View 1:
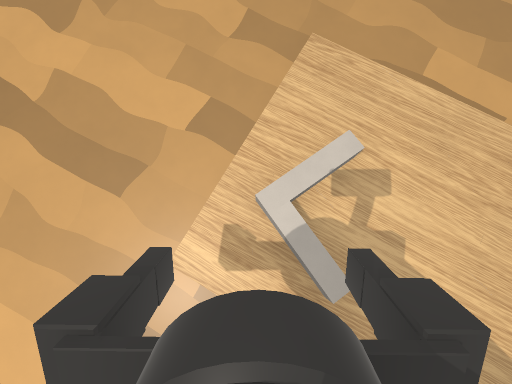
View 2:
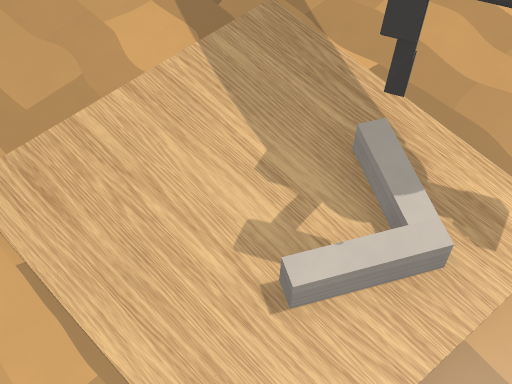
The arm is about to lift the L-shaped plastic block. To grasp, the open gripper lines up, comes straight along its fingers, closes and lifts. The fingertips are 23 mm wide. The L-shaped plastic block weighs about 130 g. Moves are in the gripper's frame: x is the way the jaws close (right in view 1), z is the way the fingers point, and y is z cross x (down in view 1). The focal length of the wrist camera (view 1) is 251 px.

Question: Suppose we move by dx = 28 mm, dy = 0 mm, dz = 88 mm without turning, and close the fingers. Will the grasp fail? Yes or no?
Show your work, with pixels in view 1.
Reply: Open fingertips: (232, 218) and (344, 219)
Their height above the table: 19 mm
Way in: clear.
The fingers overlap it by 17 mm from their tips.
Width at the pads: 47 mm
Once gripped, the pads press on it head-on.
Weight: about 130 g
Center of mass: (307, 207)
The pads can hold that.
Answer: No

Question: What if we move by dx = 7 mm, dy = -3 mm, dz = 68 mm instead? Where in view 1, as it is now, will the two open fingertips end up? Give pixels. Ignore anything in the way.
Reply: (206, 222) and (328, 223)
